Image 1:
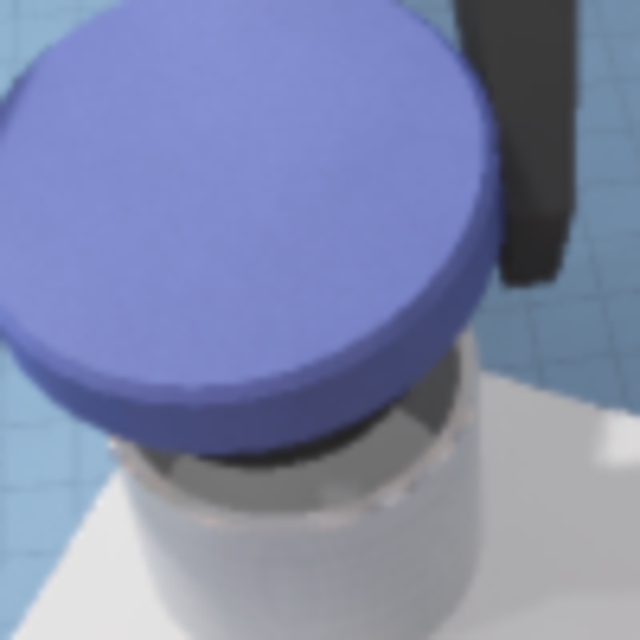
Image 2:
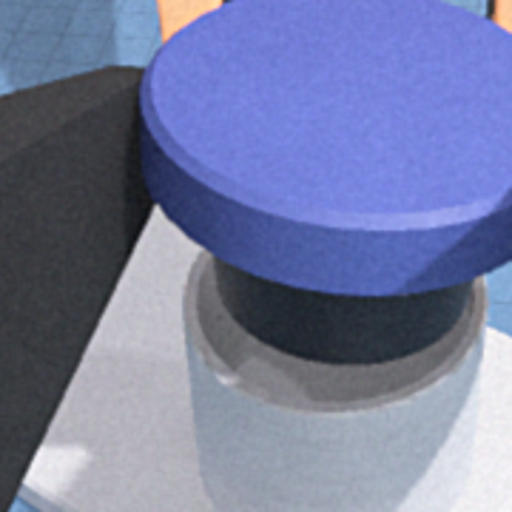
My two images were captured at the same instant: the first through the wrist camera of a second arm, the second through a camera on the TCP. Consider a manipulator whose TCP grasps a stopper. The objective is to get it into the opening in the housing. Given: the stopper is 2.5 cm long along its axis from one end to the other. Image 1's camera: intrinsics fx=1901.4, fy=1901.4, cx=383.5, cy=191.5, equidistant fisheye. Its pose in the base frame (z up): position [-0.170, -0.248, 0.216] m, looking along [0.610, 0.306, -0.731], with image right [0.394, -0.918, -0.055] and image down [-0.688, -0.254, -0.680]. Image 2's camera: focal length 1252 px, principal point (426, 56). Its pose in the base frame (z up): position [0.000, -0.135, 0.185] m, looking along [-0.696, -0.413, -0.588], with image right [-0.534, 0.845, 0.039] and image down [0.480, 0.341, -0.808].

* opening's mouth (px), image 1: (287, 371)
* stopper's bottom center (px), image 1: (271, 332)
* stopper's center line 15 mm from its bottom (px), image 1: (242, 233)
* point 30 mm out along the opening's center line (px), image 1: (252, 137)
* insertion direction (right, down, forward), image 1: [0.06, 0.68, 0.73]
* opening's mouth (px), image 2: (336, 290)
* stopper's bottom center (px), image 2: (343, 273)
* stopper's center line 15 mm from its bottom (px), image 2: (354, 162)
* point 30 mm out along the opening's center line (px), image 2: (335, 77)
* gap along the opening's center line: 4.2 mm
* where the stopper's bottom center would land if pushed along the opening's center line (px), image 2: (343, 299)
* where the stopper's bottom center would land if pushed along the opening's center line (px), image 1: (276, 360)
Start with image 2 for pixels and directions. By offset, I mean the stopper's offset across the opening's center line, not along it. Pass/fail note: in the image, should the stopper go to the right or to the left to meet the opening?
To the left
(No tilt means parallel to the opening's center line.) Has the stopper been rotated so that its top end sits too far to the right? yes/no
yes
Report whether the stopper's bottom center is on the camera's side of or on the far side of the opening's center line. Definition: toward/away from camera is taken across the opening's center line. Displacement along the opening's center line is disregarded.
camera's side
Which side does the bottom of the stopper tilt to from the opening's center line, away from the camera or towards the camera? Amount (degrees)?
5° towards
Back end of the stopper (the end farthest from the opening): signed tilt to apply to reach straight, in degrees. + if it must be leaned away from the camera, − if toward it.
-5°
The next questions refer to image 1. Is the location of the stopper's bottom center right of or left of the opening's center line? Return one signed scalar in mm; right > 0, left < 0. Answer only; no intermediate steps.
-0.9
